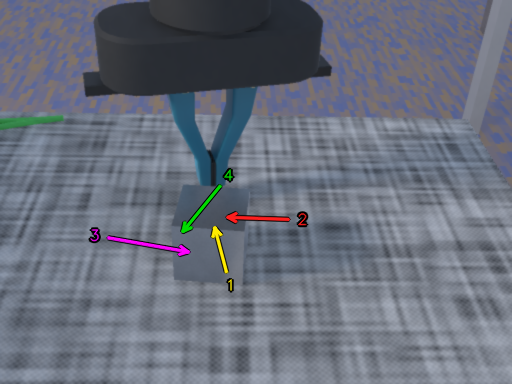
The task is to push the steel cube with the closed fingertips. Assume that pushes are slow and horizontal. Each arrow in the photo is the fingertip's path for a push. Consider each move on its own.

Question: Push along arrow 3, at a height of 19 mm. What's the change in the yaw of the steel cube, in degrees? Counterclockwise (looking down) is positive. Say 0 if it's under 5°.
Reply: 30

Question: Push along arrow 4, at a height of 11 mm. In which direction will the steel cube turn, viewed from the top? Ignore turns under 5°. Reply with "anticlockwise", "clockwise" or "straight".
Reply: anticlockwise
